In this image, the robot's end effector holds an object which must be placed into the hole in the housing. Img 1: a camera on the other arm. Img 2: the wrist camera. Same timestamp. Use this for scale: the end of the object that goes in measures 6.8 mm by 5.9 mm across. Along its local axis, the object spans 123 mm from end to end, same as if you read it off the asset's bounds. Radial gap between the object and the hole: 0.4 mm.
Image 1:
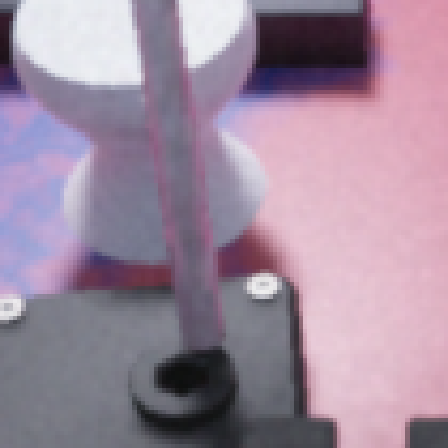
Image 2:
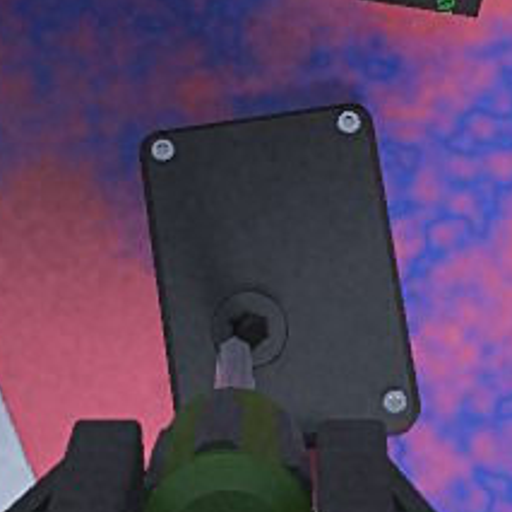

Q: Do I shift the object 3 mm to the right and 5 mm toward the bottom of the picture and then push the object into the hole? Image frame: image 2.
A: Not yet. That move goes the wrong way. Tilt the object's tail end 3 degrees to the left and 20 degrees toward the top of the picture, pivoting on its tip. Turn it 9 degrees anticlockwise, as seen from its tail end. Move the object 3 mm to the right and 5 mm toward the top of the picture. Then guide it straight in.
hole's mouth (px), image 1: (181, 374)
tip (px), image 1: (204, 343)
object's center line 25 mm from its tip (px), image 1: (181, 187)
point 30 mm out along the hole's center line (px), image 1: (150, 227)
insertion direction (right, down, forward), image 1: [0.00, 0.65, 0.76]
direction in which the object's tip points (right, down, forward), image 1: [0.05, 0.88, 0.48]
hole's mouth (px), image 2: (249, 327)
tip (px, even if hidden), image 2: (234, 352)
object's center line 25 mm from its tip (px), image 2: (234, 374)
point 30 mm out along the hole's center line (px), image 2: (240, 292)
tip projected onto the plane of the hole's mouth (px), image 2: (235, 353)
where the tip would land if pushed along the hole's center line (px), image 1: (205, 348)
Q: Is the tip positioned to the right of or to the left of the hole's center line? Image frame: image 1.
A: right
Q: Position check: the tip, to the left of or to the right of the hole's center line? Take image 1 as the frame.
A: right
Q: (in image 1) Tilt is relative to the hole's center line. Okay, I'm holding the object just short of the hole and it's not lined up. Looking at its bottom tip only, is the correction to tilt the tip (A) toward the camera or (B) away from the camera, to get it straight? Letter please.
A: B
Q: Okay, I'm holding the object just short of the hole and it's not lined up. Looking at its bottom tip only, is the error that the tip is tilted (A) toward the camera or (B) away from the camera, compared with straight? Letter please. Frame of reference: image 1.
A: A
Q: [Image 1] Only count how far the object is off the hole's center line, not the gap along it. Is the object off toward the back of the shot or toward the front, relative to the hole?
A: Toward the back
